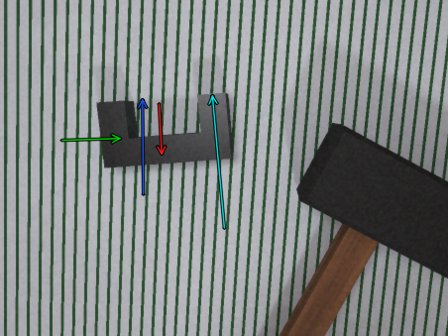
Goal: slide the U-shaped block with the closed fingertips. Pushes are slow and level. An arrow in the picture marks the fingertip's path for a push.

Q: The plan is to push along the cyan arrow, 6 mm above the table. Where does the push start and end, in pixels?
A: From (224, 228) to (212, 96)

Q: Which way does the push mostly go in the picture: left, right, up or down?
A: up

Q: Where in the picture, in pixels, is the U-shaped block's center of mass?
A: (168, 136)

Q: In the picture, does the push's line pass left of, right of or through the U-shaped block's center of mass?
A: Right of it

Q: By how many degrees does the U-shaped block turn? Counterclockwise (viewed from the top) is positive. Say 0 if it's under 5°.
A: 46
